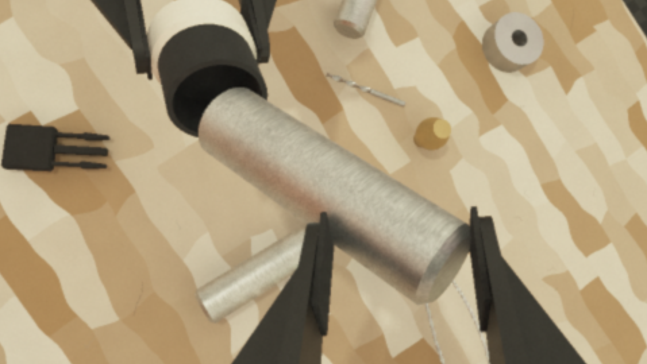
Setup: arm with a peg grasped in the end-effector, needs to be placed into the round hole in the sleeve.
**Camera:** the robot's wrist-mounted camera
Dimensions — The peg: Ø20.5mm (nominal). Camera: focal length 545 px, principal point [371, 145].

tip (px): [224, 118]
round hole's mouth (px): [218, 101]
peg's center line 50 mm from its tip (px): [366, 212]
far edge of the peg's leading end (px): [231, 139]
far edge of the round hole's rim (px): [228, 132]
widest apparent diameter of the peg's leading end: 61 px
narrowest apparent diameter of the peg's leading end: 40 px
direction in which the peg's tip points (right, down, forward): [-0.77, -0.46, 0.44]
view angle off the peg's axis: 50°
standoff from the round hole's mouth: 4.3 mm
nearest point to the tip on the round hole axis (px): [221, 111]
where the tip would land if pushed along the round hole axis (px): [221, 109]

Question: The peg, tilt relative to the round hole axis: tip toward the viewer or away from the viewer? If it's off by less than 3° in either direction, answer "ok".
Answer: ok

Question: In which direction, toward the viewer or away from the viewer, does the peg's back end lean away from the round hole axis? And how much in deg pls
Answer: away, 2°

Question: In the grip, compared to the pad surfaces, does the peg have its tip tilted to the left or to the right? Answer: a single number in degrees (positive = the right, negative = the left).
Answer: -51

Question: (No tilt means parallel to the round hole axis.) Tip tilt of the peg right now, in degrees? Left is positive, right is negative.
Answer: +29°

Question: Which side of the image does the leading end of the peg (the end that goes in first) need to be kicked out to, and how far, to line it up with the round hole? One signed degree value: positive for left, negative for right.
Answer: -29°

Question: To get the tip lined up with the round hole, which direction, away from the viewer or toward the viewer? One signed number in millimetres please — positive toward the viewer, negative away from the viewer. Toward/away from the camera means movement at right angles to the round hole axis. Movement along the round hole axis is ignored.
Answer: 2.9

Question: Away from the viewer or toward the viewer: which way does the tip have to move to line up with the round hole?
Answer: toward
